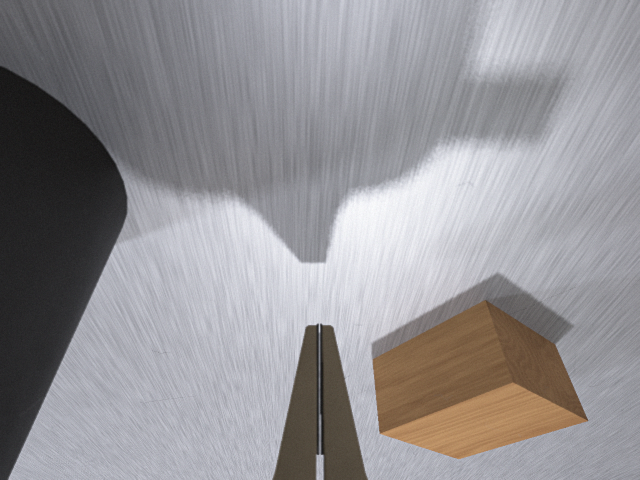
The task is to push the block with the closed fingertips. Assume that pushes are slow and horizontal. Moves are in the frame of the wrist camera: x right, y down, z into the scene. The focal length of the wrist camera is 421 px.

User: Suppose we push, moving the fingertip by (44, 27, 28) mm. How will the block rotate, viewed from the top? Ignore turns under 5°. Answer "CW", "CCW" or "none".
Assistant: none

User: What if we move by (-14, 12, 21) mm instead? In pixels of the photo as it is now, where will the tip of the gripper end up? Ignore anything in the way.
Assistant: (278, 354)

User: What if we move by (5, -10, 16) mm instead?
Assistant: (336, 289)

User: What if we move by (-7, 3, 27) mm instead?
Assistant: (300, 323)

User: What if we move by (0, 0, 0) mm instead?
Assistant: (319, 329)

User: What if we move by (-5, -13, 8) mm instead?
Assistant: (304, 284)

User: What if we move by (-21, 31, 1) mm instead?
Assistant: (246, 438)

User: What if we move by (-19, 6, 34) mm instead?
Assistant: (268, 328)

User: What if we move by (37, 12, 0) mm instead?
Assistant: (447, 374)
